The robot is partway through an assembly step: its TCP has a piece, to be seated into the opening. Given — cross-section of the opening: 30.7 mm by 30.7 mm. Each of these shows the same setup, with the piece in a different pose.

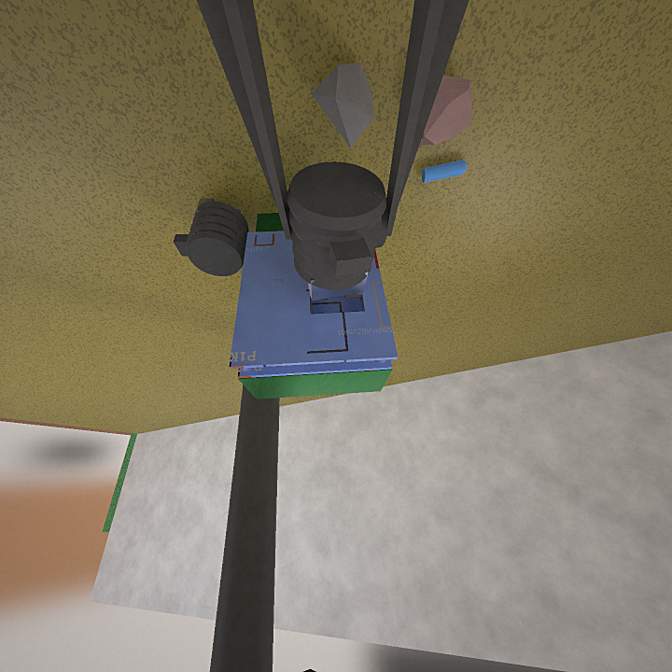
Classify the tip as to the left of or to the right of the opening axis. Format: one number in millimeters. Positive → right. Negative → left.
-2.5

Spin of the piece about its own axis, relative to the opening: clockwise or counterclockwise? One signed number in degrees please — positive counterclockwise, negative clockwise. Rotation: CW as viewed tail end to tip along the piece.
10

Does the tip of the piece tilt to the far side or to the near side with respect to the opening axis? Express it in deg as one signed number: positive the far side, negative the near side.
0

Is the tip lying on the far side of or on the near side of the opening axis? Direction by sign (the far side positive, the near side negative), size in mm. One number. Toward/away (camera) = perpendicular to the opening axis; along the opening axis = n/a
0.9
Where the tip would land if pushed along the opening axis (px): x=331, y=289
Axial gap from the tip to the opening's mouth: 10.8 mm

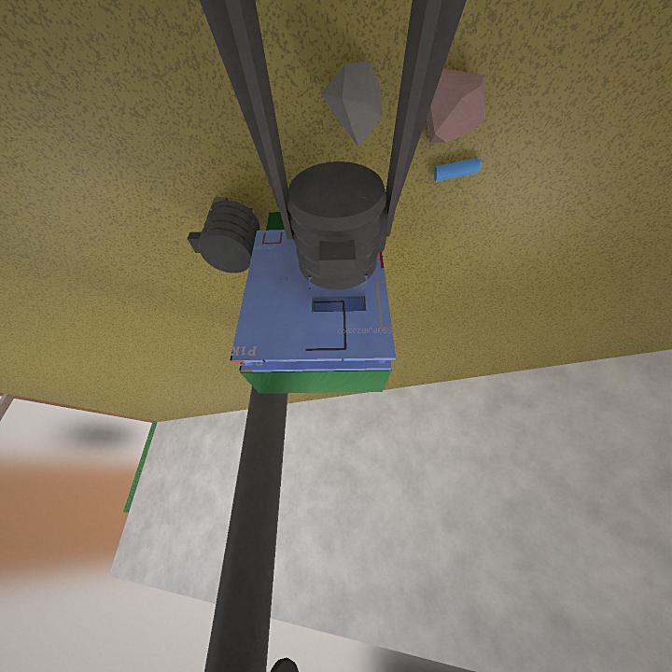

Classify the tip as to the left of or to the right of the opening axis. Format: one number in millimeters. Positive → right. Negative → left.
0.0

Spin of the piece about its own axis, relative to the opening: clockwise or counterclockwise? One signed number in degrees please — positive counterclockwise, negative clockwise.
0

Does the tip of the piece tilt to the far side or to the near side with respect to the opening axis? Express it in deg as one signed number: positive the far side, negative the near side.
0

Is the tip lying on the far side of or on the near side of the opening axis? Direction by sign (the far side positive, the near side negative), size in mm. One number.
0.0
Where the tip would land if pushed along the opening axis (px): x=338, y=289
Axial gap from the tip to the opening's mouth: 11.1 mm

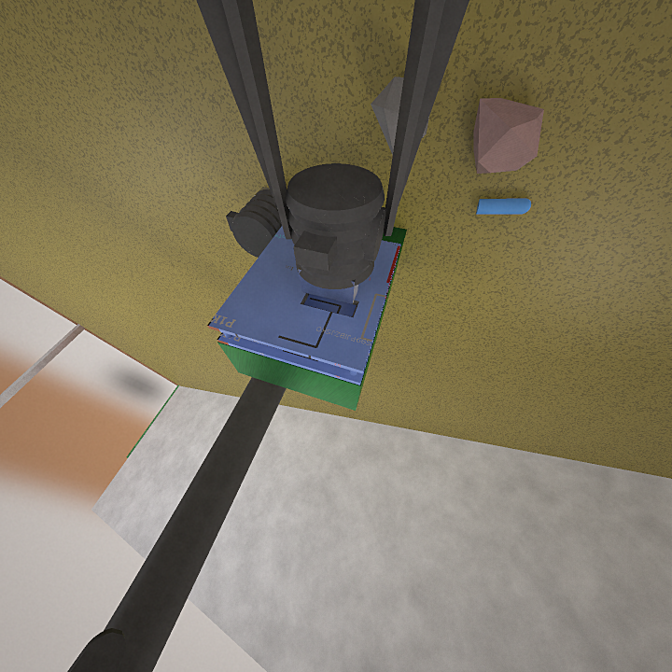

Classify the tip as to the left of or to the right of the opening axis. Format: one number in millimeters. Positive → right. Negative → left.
0.1

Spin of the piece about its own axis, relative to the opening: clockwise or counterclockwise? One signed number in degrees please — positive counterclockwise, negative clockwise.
0

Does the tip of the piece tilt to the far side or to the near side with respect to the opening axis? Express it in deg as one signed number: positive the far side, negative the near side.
0

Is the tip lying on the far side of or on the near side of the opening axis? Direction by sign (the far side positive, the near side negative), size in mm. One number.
-0.3
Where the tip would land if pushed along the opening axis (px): x=335, y=291
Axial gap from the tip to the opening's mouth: 8.7 mm

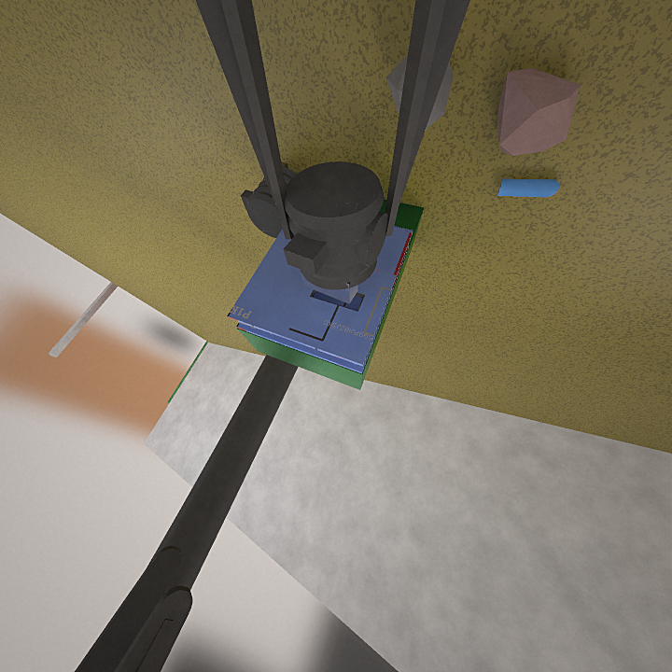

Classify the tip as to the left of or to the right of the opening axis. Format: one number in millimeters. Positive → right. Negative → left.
-2.3

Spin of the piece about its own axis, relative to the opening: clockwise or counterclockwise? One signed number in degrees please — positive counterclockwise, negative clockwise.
-7

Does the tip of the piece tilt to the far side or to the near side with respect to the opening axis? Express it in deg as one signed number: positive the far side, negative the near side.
-5

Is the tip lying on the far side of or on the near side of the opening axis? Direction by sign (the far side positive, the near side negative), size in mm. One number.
-5.6
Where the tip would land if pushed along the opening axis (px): x=339, y=290
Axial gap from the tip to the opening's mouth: 13.2 mm

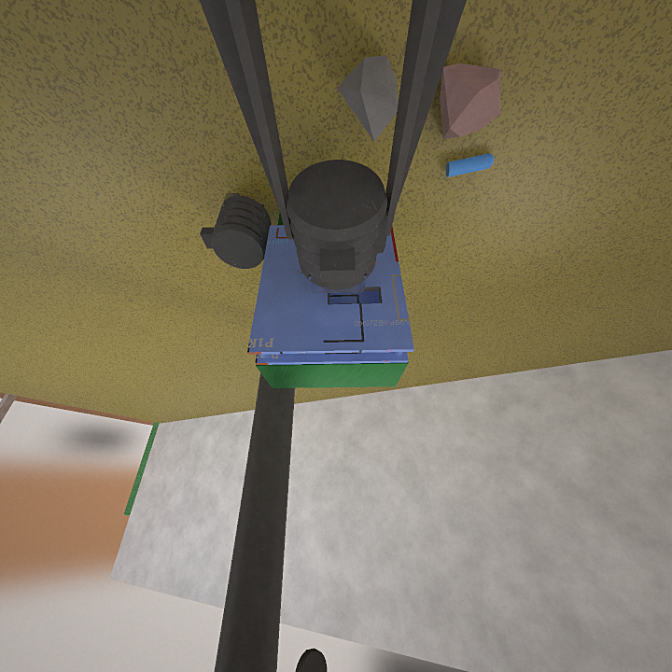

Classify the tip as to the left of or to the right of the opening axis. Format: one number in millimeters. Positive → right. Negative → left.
-10.1

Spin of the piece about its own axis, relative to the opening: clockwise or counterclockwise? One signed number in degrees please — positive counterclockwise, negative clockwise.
0

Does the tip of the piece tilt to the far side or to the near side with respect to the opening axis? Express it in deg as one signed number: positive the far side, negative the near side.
8
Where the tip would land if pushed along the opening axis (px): x=337, y=283
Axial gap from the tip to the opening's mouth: 9.6 mm

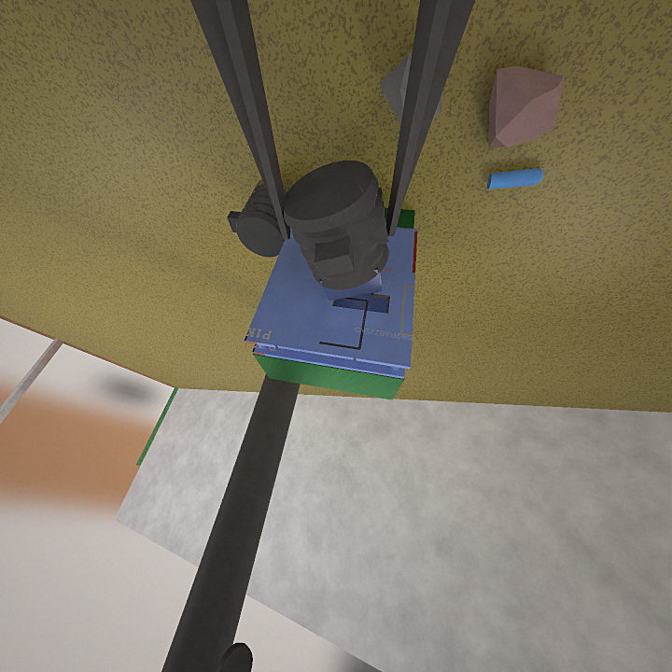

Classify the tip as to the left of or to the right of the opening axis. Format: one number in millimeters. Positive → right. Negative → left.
-5.7

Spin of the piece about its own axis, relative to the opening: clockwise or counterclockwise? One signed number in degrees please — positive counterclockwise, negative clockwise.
10

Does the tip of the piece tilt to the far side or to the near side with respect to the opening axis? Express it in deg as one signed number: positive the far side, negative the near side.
0

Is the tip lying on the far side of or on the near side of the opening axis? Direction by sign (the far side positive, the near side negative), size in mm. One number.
0.4
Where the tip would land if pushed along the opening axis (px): x=354, y=286
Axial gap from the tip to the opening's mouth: 8.4 mm
